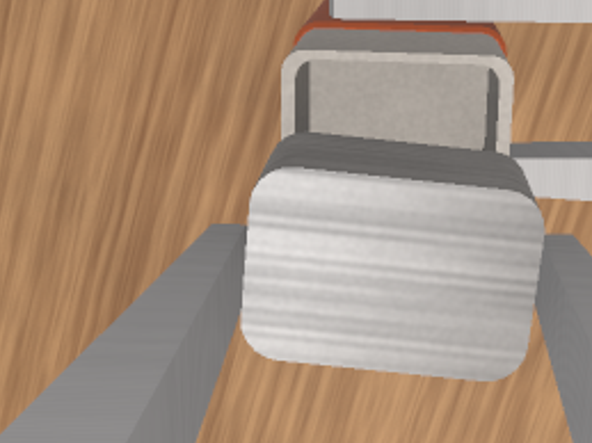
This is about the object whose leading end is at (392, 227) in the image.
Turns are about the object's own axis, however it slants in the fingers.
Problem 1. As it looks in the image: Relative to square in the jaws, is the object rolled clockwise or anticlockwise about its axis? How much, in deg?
clockwise, 4°

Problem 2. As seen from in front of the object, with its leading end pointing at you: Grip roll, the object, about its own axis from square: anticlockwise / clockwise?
anticlockwise

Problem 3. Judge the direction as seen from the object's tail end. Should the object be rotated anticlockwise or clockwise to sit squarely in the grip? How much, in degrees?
anticlockwise, 4°

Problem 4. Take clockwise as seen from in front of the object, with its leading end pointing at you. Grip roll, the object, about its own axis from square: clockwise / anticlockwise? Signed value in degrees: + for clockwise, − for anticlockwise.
-4
